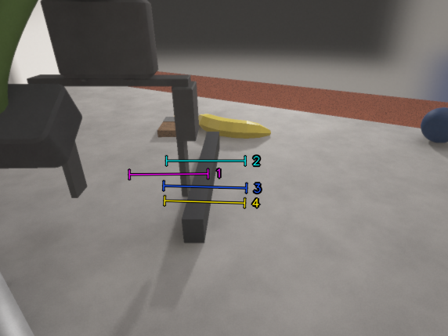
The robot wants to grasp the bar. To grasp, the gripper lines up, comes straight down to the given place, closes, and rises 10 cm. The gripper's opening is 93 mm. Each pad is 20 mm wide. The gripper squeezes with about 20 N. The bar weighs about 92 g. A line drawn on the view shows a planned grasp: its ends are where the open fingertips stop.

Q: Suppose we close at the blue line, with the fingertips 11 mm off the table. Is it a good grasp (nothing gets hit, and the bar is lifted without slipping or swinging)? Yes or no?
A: Yes
